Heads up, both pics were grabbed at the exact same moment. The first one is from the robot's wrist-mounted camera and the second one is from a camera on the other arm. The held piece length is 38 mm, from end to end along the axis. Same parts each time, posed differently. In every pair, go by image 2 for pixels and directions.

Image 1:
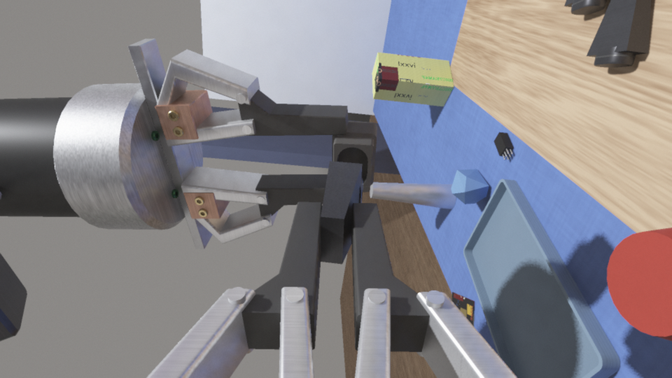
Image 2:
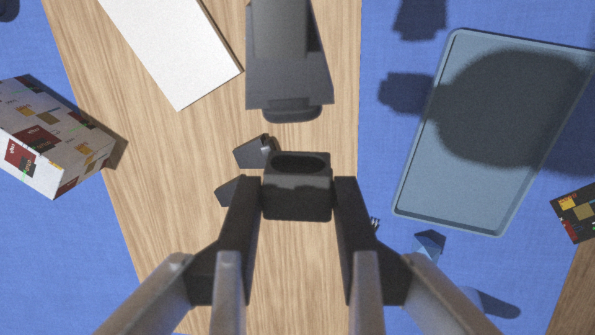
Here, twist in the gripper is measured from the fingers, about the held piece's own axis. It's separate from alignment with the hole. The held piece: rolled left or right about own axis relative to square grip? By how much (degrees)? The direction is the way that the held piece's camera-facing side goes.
left, 1°
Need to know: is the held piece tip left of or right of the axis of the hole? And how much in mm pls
left, 2 mm
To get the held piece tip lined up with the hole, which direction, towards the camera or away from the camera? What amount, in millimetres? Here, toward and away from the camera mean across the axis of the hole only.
away, 1 mm
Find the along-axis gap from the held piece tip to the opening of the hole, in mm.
22 mm

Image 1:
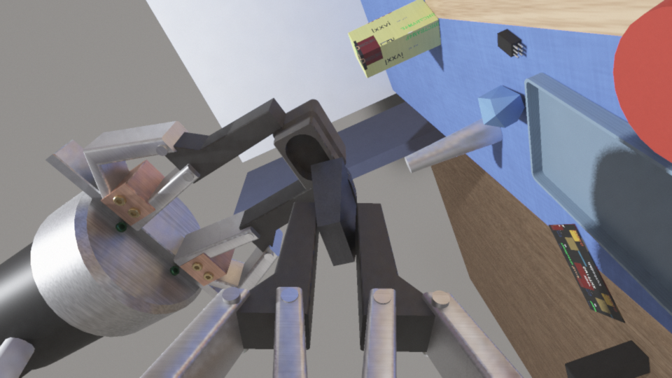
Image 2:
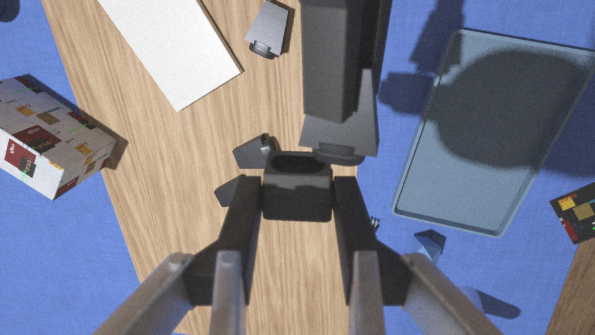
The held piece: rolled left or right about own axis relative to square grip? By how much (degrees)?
right, 17°
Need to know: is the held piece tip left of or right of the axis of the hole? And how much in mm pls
right, 16 mm
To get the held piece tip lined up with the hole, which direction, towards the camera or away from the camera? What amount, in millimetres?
towards, 5 mm
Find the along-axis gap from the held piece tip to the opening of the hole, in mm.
1 mm

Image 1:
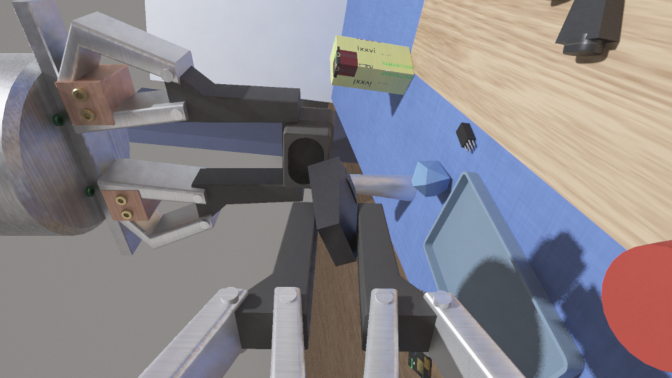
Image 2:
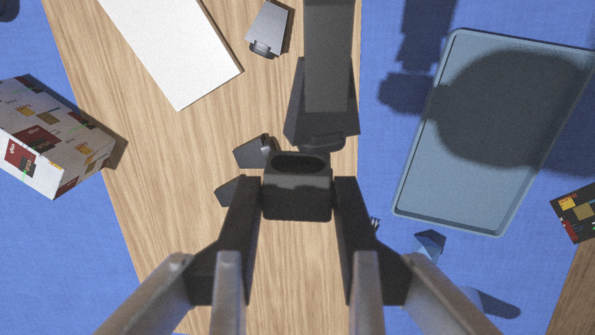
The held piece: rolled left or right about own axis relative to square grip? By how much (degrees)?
right, 20°
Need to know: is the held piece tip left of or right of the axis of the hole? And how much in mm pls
right, 9 mm
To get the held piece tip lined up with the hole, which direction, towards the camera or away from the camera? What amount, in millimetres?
towards, 13 mm
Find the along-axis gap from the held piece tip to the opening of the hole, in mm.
0 mm
